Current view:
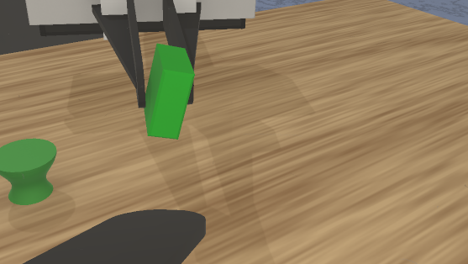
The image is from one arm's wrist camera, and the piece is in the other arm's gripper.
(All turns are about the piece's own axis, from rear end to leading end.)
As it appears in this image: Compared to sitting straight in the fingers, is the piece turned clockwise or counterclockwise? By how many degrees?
Clockwise, 14 deg
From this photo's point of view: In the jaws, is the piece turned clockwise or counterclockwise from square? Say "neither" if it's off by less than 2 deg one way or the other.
Clockwise
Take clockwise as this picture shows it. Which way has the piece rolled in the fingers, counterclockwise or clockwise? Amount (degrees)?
Clockwise, 14 deg
